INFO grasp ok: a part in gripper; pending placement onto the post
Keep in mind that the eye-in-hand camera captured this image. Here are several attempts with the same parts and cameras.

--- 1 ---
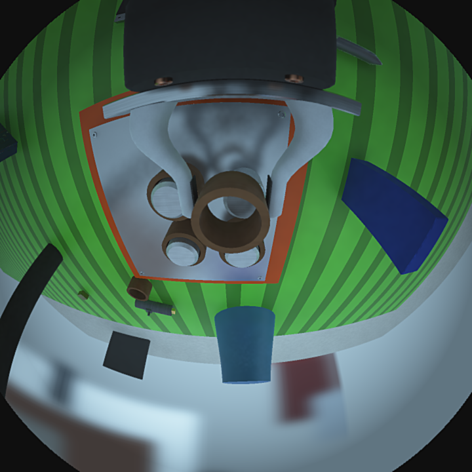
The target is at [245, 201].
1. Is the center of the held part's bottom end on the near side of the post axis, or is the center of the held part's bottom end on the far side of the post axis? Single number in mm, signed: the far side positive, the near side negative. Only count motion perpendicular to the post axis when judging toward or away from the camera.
-2.2
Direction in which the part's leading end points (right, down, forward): [0.02, -0.62, 0.78]
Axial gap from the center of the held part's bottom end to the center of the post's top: 3.2 mm

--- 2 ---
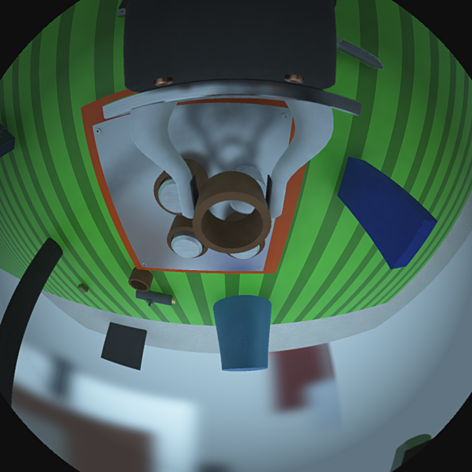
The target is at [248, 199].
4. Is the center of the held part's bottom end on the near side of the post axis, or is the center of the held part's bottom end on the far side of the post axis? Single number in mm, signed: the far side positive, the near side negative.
-5.5
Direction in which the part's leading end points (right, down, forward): [-0.03, -0.68, 0.74]
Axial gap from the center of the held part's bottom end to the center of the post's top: 9.8 mm

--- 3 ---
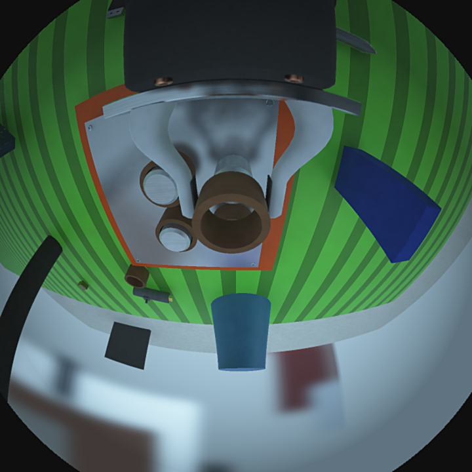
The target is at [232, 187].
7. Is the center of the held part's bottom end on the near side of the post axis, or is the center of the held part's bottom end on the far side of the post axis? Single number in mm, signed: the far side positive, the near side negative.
2.4
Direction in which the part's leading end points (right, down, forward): [-0.01, -0.70, 0.72]
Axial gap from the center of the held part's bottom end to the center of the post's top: 9.8 mm

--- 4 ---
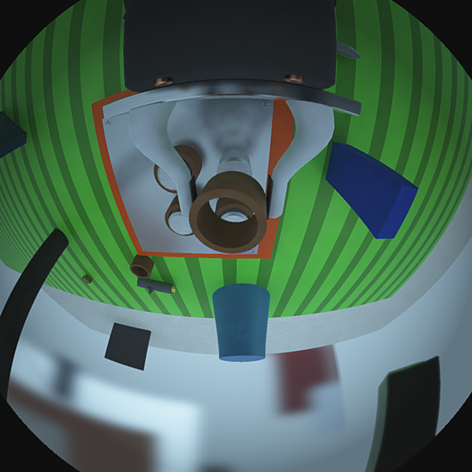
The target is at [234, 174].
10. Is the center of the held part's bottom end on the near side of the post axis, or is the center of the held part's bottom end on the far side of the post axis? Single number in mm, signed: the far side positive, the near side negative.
2.2
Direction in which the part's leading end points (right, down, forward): [0.13, -0.64, 0.76]
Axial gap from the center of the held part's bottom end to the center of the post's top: 30.1 mm

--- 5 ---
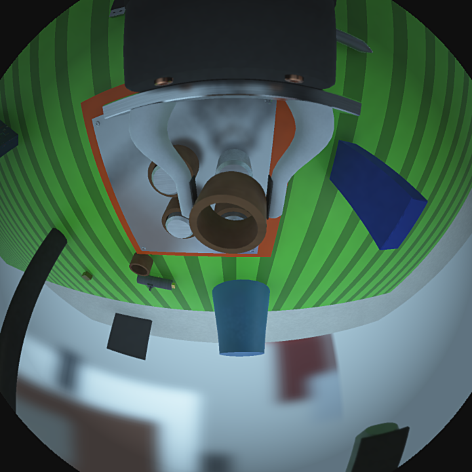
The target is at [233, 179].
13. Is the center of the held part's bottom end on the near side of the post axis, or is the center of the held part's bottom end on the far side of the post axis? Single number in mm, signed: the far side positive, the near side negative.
0.8
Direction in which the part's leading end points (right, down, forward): [0.12, -0.71, 0.70]
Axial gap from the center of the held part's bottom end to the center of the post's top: 21.8 mm

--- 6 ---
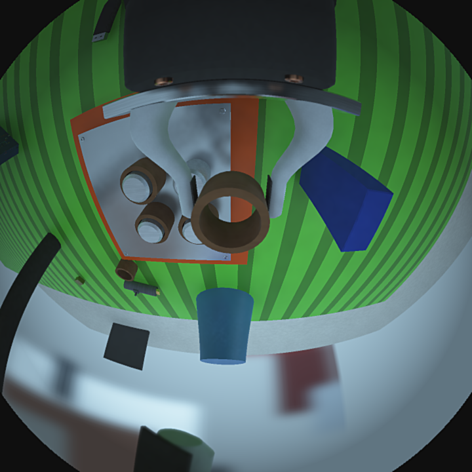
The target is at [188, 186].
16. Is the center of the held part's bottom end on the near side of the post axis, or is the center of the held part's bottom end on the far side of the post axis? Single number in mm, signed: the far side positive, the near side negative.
-12.1
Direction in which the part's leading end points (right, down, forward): [0.03, -0.63, 0.78]
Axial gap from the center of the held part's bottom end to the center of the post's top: 25.3 mm

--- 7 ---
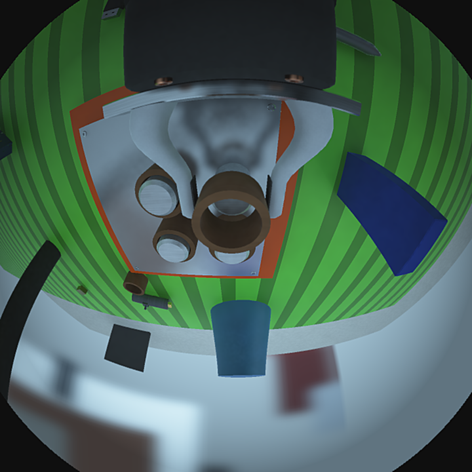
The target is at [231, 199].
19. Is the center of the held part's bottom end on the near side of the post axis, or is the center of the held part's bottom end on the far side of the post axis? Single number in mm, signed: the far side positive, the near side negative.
0.0
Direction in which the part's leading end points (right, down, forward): [0.00, -0.66, 0.75]
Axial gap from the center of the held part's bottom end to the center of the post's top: 2.1 mm
